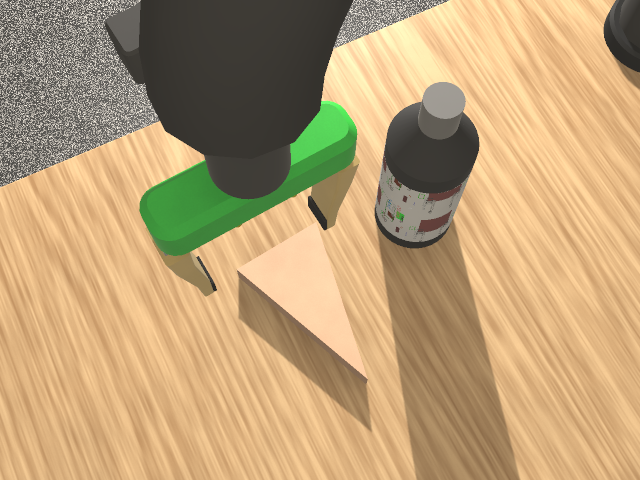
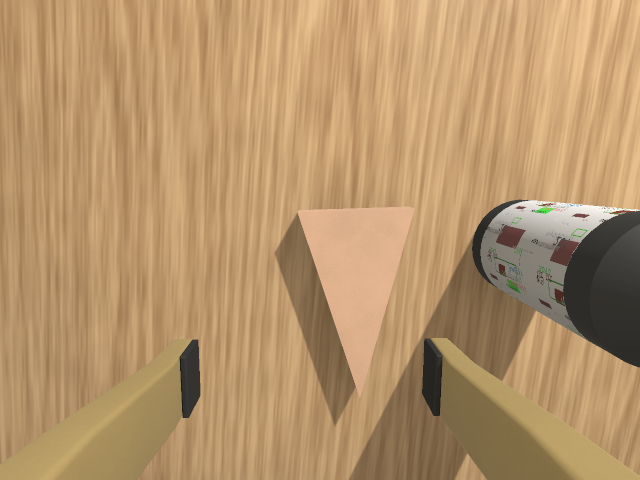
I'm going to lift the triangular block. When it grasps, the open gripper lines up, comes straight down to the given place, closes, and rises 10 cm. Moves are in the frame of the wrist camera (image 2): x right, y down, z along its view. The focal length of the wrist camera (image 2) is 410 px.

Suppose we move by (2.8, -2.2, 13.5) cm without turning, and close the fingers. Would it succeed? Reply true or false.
true
